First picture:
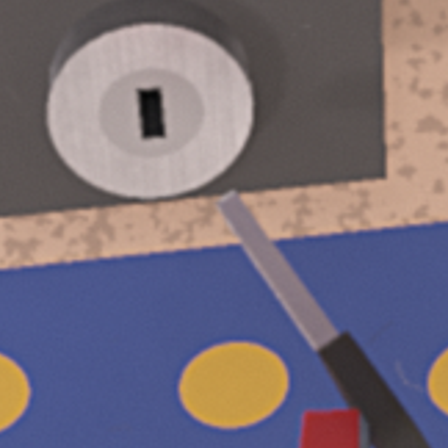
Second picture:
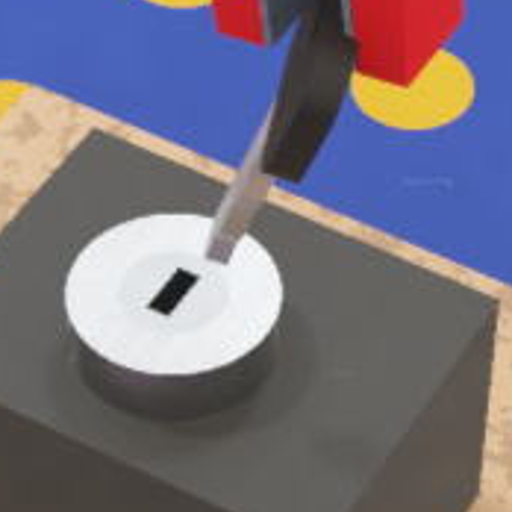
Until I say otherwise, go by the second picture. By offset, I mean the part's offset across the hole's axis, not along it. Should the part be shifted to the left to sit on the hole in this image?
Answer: Yes

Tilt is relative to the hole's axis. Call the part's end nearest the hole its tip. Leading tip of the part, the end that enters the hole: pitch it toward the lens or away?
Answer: Toward the lens

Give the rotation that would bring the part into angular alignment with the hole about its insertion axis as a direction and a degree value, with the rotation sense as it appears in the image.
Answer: clockwise 20 deg

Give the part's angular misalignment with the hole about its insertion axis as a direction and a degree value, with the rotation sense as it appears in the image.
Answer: anticlockwise 20 deg

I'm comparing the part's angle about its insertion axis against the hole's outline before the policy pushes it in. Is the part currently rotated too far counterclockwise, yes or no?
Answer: Yes.

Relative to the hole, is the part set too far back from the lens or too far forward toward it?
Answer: Too far forward toward the lens, 8 mm.

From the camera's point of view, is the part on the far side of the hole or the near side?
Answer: The near side

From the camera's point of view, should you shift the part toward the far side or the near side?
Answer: The far side

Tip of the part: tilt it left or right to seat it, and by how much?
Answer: Right by 14°
